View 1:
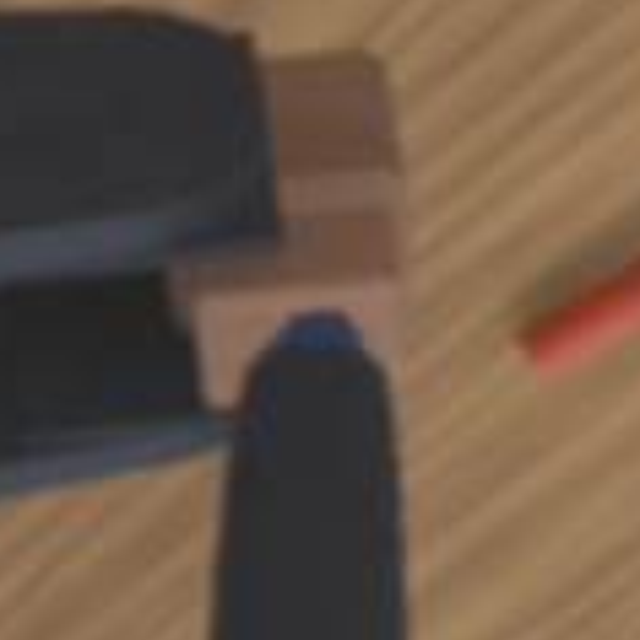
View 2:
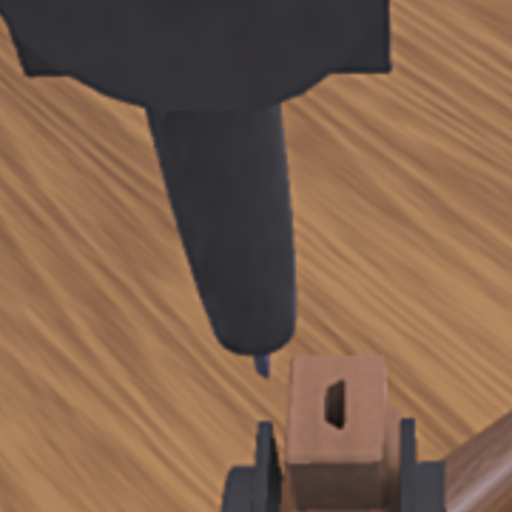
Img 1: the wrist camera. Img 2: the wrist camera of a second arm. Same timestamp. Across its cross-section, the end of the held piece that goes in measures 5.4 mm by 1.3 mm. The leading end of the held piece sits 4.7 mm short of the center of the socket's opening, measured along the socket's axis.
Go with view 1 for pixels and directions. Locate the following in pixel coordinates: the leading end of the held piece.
(318, 316)
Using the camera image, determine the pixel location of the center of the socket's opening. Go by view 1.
(302, 346)
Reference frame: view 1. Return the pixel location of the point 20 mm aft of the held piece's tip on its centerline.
(310, 555)
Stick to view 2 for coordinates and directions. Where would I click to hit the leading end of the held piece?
(264, 361)
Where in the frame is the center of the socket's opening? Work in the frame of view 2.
(335, 404)
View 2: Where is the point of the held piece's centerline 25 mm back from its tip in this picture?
(222, 145)
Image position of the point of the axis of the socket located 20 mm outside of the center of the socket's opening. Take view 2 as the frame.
(311, 231)
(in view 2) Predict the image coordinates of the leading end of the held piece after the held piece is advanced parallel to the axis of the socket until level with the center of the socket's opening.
(271, 397)
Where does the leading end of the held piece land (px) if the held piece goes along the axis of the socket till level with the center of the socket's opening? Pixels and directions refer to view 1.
(311, 267)
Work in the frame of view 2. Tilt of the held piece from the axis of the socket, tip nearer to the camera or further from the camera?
Further
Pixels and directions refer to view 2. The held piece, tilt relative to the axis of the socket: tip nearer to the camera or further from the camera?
Further
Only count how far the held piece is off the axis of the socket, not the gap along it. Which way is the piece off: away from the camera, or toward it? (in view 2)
away
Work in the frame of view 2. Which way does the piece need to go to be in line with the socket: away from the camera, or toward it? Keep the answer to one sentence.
It needs to go toward the camera.
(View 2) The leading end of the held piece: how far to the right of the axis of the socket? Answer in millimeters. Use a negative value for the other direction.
-5.7
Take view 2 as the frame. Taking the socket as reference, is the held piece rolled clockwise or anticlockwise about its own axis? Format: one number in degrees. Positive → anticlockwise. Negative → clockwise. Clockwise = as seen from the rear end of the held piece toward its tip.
+0.8
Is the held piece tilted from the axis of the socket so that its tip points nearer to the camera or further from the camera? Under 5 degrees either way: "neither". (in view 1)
neither
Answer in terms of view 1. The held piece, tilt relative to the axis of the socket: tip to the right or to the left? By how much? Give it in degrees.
Right, 6.8 degrees
